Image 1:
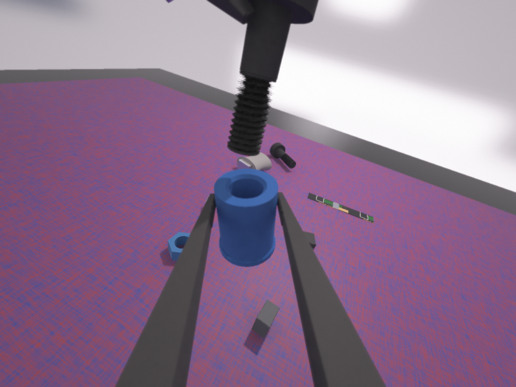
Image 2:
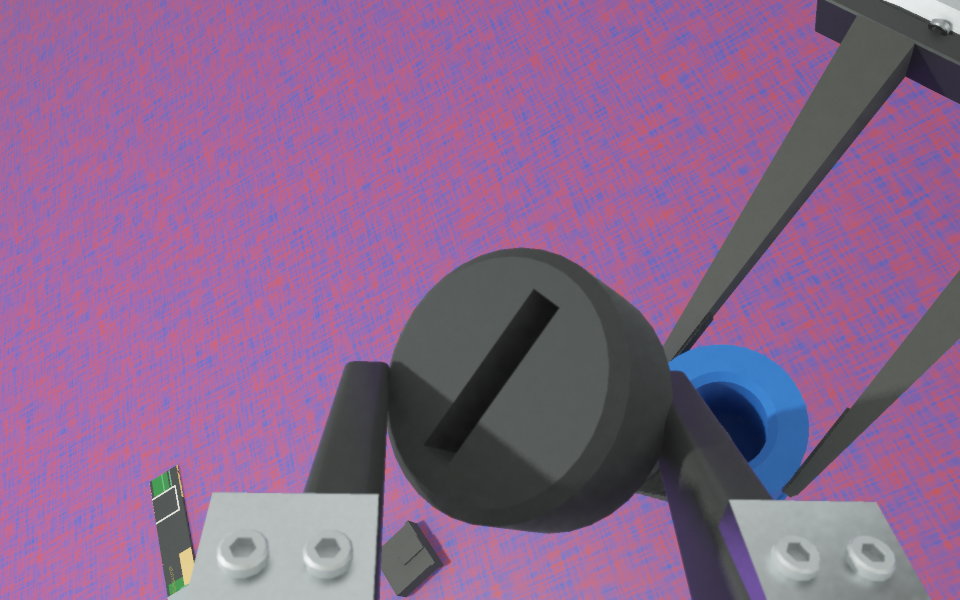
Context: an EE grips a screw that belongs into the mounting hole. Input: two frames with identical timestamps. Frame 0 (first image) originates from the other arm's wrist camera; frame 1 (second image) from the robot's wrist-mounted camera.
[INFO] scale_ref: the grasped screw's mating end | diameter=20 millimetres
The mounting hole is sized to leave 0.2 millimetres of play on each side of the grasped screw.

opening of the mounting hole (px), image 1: (246, 185)
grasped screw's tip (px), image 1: (243, 150)
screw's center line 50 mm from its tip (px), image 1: (263, 50)
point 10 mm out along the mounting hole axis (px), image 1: (246, 170)
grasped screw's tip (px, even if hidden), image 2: (691, 458)
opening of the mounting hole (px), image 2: (722, 423)
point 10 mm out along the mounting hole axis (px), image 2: (721, 416)
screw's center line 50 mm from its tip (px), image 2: (593, 419)
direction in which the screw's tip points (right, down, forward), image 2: [0.52, 0.28, 0.81]
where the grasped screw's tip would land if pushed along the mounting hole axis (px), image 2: (694, 467)
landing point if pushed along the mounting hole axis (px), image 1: (244, 174)
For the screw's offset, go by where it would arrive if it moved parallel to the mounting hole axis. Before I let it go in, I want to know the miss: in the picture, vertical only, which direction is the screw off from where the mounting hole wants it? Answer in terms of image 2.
Down
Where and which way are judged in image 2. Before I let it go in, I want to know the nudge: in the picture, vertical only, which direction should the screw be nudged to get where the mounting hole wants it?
Up
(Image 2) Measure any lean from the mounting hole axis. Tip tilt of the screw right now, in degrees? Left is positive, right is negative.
-16°
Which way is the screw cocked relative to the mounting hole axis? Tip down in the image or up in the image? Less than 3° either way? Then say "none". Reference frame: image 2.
none
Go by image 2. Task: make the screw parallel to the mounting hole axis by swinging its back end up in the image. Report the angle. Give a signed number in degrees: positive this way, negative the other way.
-1
